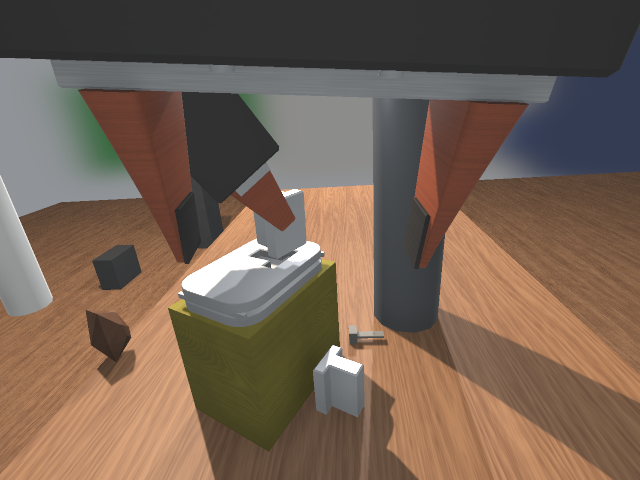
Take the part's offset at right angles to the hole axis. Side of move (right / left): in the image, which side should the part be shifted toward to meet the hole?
Left
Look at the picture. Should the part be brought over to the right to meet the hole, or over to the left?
left
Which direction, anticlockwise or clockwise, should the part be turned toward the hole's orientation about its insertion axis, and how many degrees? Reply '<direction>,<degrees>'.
anticlockwise,9
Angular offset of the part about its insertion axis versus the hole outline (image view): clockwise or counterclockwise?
clockwise
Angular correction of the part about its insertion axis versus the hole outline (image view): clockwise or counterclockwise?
counterclockwise
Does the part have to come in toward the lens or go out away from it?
out
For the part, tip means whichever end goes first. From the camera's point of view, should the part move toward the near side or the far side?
Toward the far side.
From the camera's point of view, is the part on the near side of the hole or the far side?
The near side.
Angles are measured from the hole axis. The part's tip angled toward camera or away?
away
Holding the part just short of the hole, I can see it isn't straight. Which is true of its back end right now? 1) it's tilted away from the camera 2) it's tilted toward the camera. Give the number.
2
